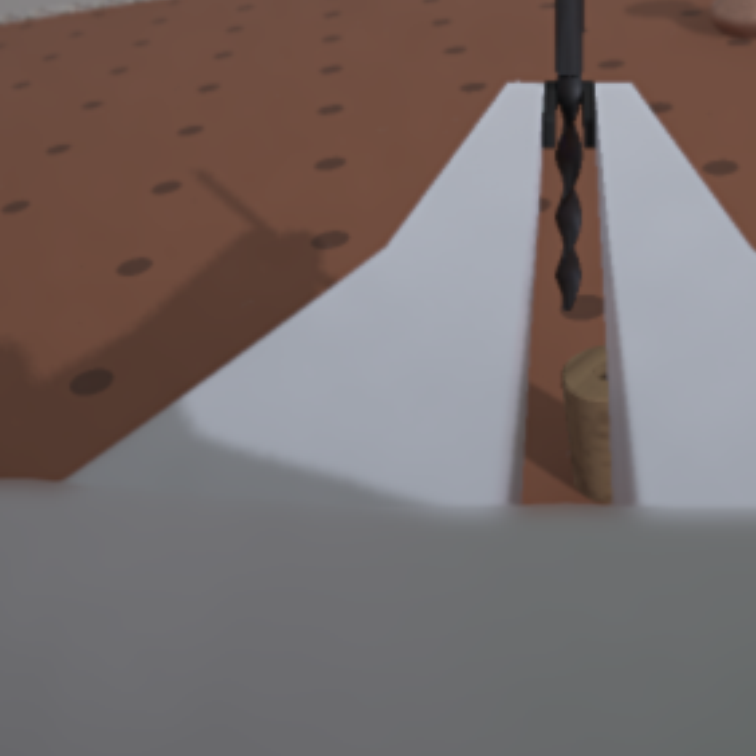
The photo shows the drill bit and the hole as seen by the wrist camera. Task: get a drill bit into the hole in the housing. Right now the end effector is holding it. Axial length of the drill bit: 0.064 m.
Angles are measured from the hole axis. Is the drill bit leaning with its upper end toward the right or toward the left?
Its upper end is leaning toward the right.
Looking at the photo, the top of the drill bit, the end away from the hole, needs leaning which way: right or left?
left
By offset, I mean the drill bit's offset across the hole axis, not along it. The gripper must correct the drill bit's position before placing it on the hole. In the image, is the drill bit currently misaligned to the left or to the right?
To the left
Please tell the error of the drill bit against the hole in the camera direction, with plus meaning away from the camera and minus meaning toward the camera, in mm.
+3.8 mm
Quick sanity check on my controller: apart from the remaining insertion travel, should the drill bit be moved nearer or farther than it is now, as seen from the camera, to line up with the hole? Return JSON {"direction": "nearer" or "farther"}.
{"direction": "nearer"}
